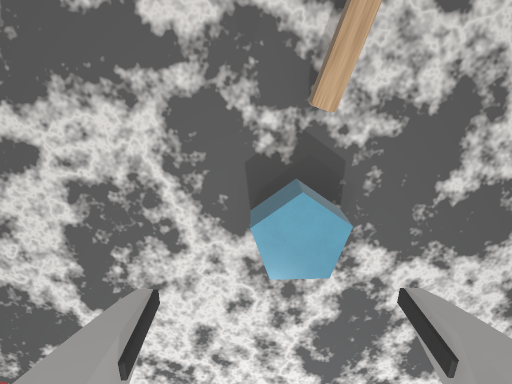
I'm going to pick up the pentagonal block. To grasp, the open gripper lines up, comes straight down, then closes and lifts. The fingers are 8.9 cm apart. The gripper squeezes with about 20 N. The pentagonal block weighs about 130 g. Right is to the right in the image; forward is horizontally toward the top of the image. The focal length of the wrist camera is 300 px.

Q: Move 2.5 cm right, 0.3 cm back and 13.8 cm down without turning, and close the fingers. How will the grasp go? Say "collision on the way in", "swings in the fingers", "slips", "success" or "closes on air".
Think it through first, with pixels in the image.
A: Open fingertips: [241, 187] and [350, 187]
Their height above the table: 1.1 cm
Way in: clear.
The fingers overlap it by 2.5 cm from their tips.
They meet a corner or a slope.
That's too steep for friction to hold.
Answer: slips

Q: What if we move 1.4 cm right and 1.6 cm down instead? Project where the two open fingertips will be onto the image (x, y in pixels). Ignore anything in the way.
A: [205, 270] and [414, 269]

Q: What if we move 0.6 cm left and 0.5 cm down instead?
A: [147, 287] and [375, 286]

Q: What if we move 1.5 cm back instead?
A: [163, 328] and [391, 326]

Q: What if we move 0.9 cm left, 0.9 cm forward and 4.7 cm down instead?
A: [167, 220] and [341, 220]

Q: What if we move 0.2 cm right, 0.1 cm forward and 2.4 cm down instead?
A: [179, 258] and [378, 257]

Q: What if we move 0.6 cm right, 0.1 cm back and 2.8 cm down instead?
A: [189, 258] and [381, 257]

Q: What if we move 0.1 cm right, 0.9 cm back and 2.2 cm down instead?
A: [178, 281] and [375, 280]

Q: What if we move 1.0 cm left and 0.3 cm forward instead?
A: [132, 288] and [373, 287]
